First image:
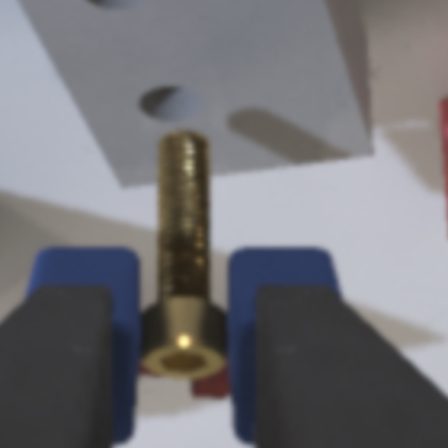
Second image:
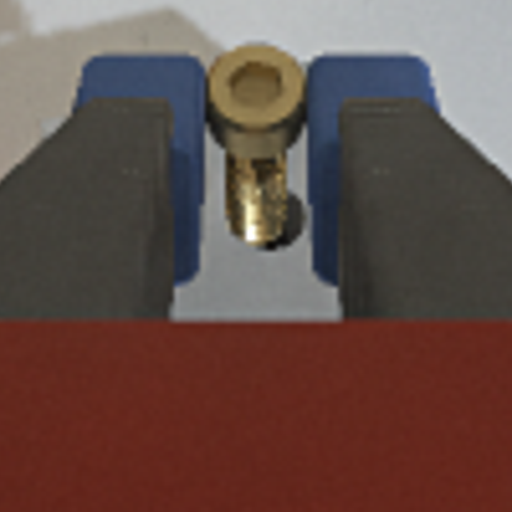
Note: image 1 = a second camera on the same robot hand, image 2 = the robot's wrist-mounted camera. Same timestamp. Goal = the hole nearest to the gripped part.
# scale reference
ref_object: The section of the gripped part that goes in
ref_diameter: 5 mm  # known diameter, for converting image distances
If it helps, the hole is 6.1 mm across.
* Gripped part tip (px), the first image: (184, 142)
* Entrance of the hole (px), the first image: (171, 104)
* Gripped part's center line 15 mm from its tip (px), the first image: (184, 287)
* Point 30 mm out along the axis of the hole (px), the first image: (170, 392)
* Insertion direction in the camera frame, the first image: [0.00, -0.89, 0.46]
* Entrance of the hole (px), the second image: (270, 217)
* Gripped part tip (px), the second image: (255, 217)
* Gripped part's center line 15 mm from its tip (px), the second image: (255, 132)
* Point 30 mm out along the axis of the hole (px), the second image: (272, 40)
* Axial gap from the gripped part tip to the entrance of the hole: 6 mm
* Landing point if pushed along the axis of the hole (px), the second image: (255, 250)
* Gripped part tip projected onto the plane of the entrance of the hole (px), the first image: (184, 86)
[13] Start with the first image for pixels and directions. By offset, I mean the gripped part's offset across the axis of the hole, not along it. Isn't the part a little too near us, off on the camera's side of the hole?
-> Yes
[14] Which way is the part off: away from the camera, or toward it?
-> toward
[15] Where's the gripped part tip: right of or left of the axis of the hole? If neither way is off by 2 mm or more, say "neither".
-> neither
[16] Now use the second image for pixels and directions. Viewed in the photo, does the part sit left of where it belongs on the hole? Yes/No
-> Yes
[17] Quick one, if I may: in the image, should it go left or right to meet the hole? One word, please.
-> right
